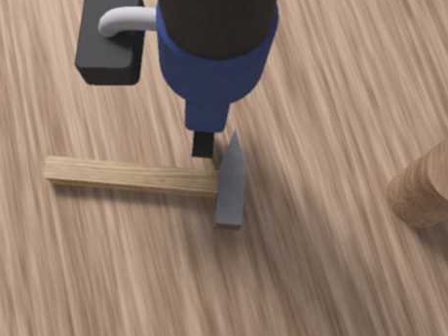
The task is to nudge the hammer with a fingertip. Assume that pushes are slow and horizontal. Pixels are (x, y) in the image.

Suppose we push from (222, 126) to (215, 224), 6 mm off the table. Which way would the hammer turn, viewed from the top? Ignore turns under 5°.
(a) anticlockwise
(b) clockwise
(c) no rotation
a
